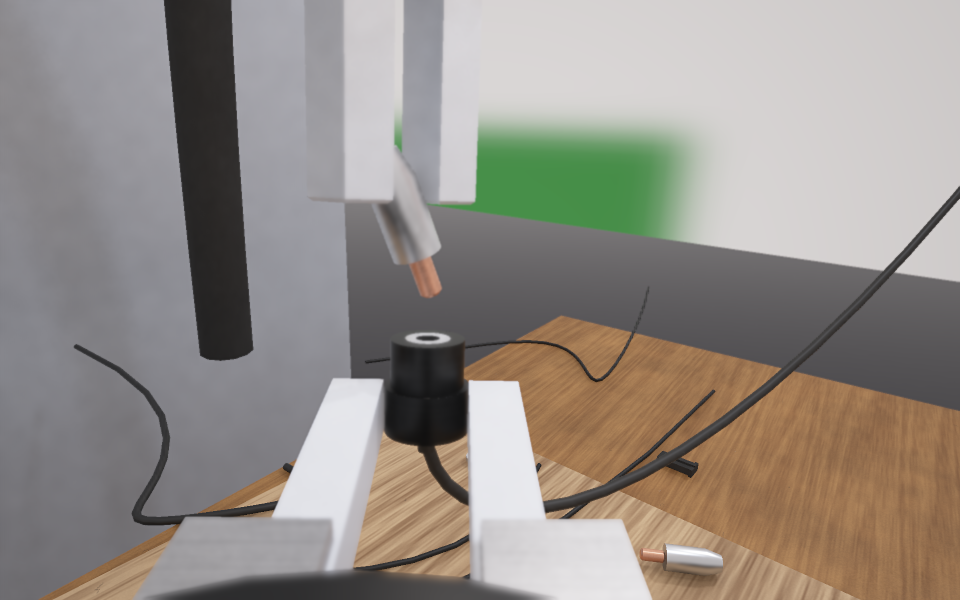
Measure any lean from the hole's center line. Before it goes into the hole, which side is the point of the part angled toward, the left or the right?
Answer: It's angled toward the right.
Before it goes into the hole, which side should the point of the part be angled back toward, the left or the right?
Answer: It should be angled back toward the left.
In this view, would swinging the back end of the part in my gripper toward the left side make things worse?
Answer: Yes
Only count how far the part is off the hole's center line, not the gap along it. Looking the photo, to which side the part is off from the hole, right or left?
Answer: Right
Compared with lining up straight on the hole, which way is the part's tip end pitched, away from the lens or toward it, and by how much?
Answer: Away from the lens, 13°
